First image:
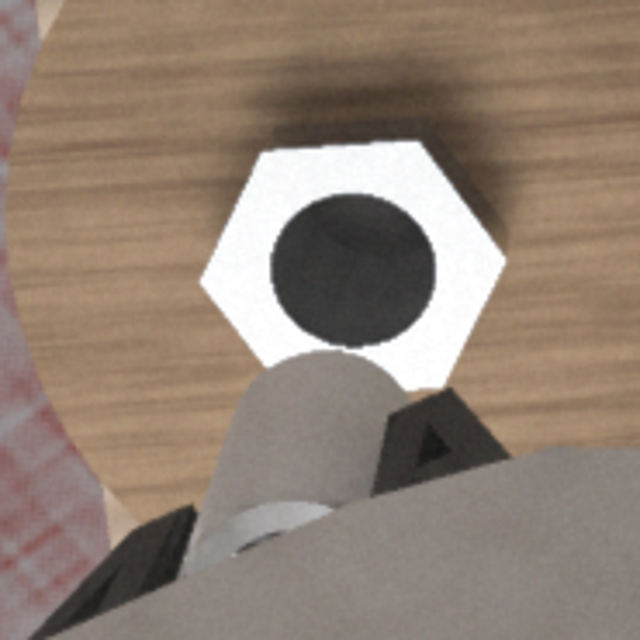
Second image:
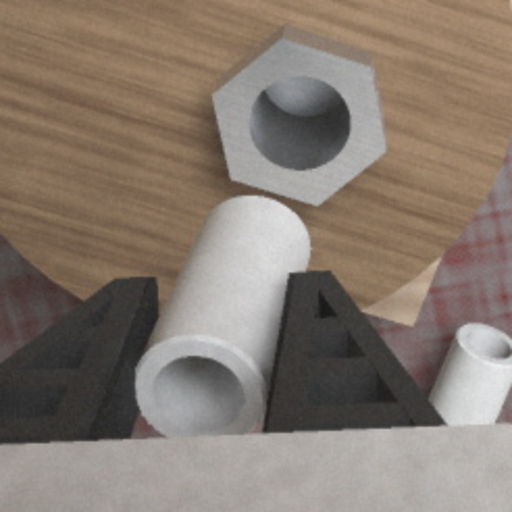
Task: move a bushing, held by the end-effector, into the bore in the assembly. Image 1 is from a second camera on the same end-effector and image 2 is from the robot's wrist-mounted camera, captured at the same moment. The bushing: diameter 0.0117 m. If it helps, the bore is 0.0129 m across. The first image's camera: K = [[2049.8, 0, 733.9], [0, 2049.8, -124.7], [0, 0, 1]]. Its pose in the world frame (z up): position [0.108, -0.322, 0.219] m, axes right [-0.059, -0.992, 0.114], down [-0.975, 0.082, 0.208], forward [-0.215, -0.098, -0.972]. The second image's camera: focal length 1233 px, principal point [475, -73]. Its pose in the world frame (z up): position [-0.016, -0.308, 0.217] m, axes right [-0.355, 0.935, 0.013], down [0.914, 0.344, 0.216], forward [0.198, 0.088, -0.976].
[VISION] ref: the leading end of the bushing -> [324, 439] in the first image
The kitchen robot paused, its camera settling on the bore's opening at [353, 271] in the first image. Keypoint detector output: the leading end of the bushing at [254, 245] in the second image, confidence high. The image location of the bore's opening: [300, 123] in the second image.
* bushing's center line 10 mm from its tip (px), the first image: [311, 503]
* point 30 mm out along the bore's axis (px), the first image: [287, 462]
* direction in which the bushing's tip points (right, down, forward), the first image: [-0.12, -0.10, 0.99]
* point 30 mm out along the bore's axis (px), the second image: [283, 237]
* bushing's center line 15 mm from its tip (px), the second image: [220, 336]
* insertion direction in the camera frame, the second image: [-0.08, -0.24, 0.97]
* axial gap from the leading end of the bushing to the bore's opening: 30.4 mm
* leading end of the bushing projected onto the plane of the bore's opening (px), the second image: [277, 128]
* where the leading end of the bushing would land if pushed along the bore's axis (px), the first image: [384, 249]

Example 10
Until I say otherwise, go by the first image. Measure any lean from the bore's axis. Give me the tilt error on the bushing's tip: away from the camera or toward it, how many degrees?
Away from the camera, 8°

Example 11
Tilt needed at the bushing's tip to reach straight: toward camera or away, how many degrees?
Toward, 8°

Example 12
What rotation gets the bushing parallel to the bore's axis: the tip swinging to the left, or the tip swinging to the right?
right

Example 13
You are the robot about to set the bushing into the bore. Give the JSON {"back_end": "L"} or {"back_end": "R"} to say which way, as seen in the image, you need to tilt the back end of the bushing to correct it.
{"back_end": "L"}

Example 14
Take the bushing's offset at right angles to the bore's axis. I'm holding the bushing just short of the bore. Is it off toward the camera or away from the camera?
It's off toward the camera.

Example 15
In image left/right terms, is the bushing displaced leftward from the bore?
No

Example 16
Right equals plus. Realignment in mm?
-1.7 mm

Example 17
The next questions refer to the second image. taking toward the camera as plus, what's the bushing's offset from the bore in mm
-1.1 mm

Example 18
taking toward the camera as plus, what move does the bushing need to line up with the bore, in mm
+1.1 mm
